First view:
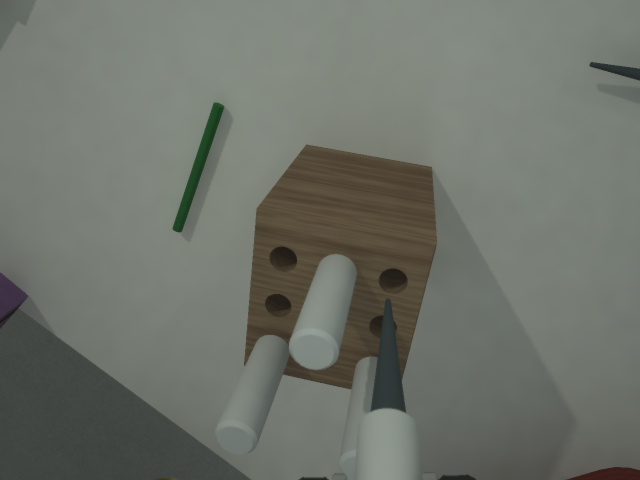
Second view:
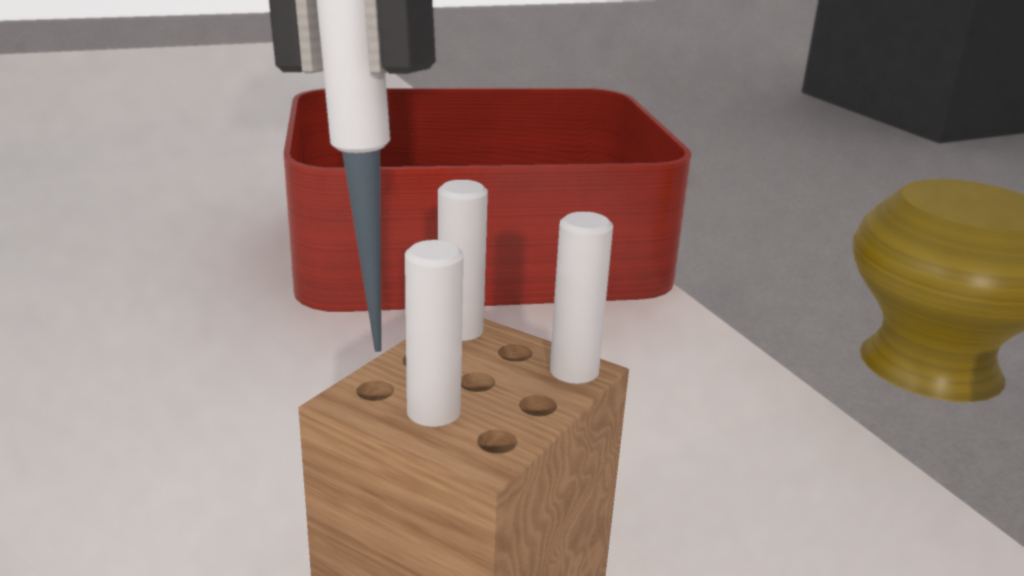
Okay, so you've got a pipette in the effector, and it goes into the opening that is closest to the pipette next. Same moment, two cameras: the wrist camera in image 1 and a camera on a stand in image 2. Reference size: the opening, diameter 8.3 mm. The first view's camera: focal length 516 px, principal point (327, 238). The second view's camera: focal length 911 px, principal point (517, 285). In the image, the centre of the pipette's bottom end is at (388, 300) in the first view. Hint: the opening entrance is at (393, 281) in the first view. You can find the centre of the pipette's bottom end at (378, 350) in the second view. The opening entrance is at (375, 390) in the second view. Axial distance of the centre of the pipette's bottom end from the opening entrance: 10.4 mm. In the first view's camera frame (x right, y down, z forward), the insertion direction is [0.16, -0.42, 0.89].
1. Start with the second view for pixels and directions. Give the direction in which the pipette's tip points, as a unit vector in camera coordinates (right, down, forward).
[0.01, 0.91, 0.42]

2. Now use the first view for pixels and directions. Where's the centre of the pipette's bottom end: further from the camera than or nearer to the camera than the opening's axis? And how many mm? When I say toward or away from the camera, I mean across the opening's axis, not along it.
further, 0.3 mm

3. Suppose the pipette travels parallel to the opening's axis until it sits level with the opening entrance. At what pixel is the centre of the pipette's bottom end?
(390, 281)

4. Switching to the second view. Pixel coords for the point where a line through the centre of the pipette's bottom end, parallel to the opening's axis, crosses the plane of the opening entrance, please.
(379, 390)

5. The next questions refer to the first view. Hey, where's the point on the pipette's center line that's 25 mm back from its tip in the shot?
(388, 359)

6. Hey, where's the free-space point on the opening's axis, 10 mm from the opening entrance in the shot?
(391, 299)

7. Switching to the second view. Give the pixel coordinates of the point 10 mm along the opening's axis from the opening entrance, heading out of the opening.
(374, 351)

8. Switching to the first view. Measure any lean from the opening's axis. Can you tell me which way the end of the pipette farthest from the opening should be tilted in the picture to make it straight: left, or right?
Left

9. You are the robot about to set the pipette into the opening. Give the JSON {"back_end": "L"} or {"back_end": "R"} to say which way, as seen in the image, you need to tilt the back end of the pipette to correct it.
{"back_end": "L"}

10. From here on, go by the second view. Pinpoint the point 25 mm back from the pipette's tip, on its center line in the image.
(369, 243)
